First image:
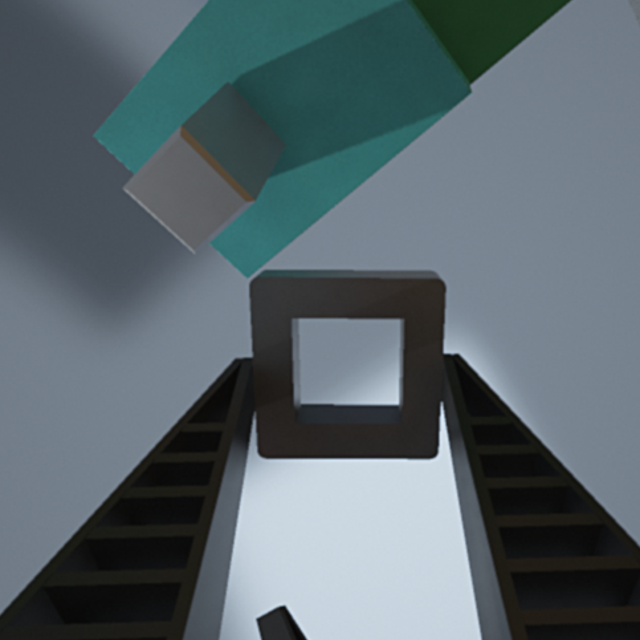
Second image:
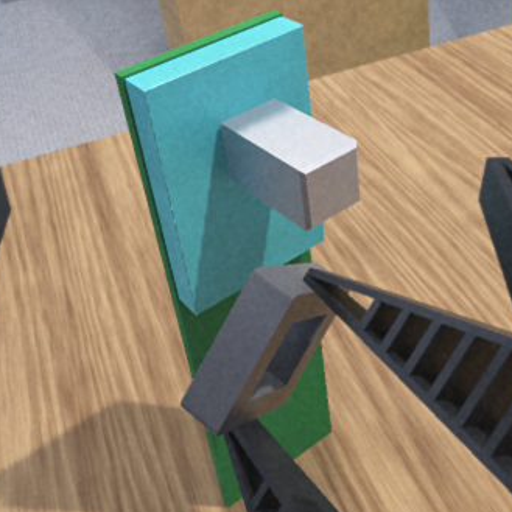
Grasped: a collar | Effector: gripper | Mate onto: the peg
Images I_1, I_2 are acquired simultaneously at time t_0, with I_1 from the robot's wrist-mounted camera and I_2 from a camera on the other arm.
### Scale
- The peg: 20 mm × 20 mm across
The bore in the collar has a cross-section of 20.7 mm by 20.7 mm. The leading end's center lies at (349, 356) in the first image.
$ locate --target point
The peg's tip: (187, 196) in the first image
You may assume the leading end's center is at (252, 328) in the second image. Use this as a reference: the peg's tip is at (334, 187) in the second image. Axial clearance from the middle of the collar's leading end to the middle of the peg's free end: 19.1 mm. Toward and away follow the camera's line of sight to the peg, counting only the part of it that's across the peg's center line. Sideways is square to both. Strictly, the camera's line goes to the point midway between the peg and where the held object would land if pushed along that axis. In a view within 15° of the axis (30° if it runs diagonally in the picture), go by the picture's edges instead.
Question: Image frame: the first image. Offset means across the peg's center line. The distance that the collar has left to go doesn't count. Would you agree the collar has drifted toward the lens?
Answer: No

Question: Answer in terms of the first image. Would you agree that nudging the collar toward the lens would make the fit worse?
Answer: No

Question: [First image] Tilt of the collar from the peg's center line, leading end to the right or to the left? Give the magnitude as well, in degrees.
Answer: right, 5.2°

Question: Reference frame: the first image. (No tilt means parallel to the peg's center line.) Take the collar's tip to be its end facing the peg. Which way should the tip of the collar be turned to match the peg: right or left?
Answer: Left

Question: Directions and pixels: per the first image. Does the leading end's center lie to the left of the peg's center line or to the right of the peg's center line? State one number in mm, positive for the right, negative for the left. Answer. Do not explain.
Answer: 42.8

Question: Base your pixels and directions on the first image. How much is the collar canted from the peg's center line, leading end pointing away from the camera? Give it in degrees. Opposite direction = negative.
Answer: 20.7

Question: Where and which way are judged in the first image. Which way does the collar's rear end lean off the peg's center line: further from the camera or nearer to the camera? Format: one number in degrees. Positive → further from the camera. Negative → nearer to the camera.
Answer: -20.7
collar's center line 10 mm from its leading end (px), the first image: (348, 371)
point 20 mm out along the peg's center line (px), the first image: (154, 238)
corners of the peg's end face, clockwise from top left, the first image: (180, 135), (246, 202), (193, 250), (128, 190)
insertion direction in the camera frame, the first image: [0.06, -0.60, 0.79]
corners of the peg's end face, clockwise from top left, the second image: (305, 174), (356, 147), (359, 200), (311, 227)
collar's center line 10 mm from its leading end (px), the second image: (285, 353)
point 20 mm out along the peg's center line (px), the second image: (385, 218)
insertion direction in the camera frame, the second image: [-0.60, -0.38, 0.70]
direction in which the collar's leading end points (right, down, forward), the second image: [-0.77, -0.49, 0.40]
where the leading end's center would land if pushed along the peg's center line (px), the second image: (209, 289)
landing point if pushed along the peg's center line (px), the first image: (357, 307)

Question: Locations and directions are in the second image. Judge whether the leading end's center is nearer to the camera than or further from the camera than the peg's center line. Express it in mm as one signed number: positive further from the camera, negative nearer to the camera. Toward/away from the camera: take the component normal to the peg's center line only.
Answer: -16.0

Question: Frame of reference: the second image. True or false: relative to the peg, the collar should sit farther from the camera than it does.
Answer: True

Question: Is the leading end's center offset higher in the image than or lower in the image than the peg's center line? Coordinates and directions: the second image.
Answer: lower
